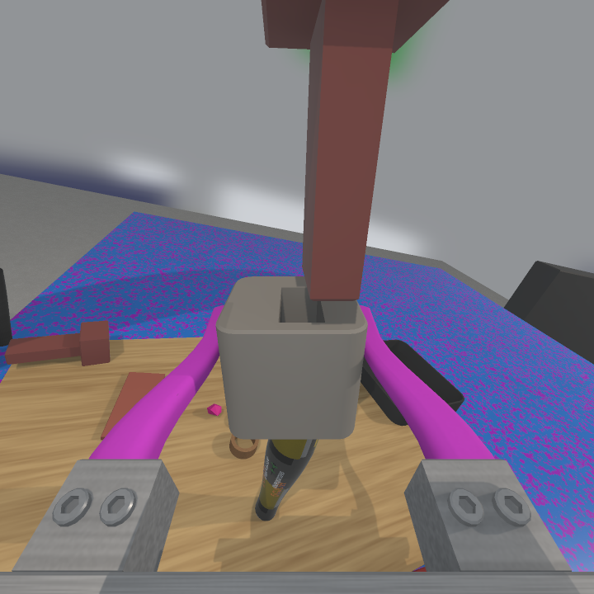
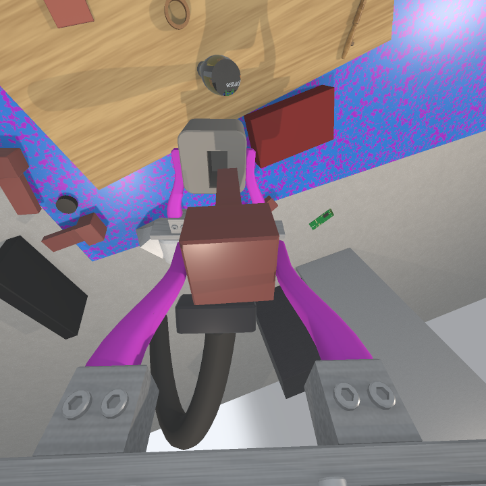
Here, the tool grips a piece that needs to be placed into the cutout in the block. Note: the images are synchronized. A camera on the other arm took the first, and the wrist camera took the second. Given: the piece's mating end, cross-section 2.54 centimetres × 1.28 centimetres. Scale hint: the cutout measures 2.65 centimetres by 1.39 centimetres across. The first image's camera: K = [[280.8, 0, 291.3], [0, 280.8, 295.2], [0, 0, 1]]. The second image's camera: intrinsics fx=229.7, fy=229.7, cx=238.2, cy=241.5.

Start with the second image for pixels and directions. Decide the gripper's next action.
Turn the piece 3° clockwise, as seen from its rear end. Move the piece 0.0081 m left and 0.0066 m to the near side. Then push it straight in.
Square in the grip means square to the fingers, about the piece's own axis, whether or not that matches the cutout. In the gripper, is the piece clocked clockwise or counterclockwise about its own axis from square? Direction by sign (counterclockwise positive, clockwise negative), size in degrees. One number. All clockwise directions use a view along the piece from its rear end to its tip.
3
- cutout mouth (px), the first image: (300, 302)
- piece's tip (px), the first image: (326, 284)
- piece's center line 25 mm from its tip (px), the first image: (333, 196)
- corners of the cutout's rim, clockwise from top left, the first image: (281, 287), (317, 287), (325, 322), (278, 322)
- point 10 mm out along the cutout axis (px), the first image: (300, 274)
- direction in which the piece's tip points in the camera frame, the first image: [-0.02, 0.91, 0.42]
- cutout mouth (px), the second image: (217, 170)
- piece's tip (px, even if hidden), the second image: (228, 185)
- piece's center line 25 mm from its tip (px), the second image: (229, 202)
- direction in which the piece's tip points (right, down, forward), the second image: [-0.05, -0.61, 0.79]
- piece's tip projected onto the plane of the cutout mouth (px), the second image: (228, 180)
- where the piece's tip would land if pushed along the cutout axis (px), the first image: (324, 312)
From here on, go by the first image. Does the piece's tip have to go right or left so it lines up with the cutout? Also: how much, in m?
0.0081 m left
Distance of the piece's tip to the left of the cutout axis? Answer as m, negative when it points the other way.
-0.0081
